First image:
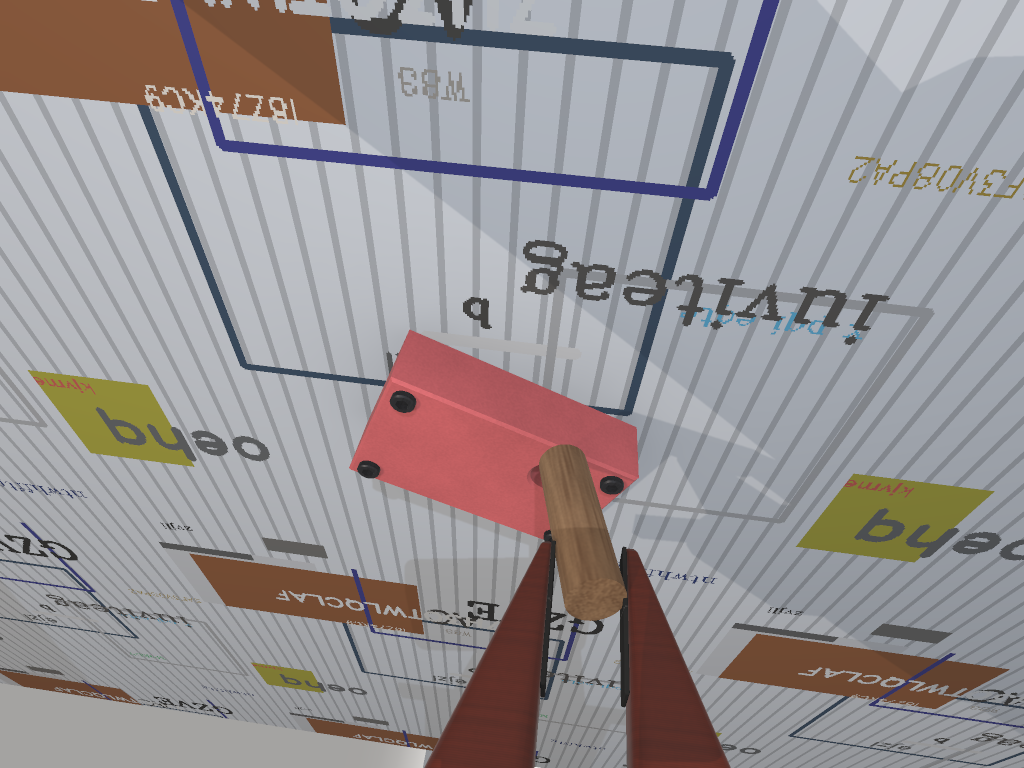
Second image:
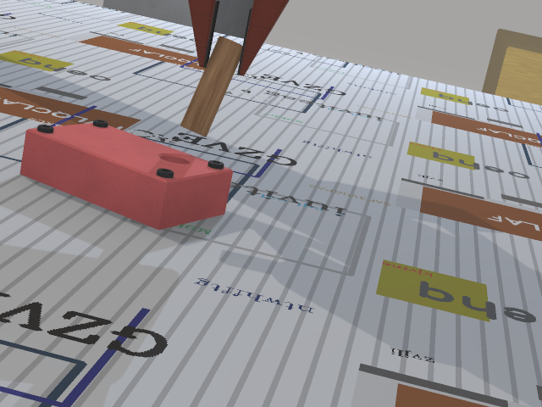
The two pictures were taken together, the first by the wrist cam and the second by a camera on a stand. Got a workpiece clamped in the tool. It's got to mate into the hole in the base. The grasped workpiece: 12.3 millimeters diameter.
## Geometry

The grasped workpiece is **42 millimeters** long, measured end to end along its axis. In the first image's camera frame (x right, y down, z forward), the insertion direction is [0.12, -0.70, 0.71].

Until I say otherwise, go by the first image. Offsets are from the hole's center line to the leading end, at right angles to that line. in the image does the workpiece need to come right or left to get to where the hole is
left

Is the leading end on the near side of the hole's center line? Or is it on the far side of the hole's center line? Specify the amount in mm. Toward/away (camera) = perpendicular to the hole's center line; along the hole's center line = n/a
near side, 19.1 mm

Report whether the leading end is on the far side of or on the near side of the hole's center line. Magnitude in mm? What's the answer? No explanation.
near side, 19.1 mm

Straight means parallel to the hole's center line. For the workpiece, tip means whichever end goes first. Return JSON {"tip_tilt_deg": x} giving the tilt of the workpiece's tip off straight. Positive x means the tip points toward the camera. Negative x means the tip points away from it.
{"tip_tilt_deg": -14.2}

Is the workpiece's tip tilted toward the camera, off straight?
No.

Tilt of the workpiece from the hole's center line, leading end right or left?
left
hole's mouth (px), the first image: (552,479)
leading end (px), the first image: (562,463)
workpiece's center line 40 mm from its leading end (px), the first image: (593,591)
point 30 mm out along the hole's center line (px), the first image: (543,575)
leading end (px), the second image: (193,131)
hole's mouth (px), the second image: (175,158)
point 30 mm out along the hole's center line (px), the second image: (188,88)
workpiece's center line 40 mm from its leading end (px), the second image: (230,46)
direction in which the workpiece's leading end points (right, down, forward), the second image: [-0.40, 0.91, 0.03]
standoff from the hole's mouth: 8.7 mm
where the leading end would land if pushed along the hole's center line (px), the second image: (189,150)
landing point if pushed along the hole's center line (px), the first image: (564,437)
